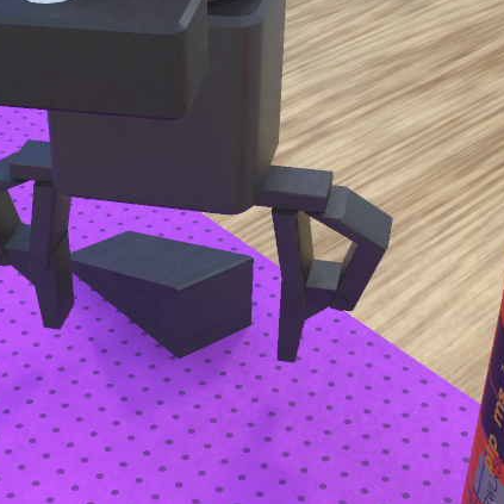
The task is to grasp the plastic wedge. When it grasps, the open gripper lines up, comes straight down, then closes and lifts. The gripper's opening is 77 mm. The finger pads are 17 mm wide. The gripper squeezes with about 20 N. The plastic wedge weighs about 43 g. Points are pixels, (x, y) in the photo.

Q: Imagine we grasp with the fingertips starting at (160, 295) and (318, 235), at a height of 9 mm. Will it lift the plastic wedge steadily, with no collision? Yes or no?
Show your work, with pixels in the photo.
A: Way in: a finger hits the plastic wedge at (170, 271).
Answer: No
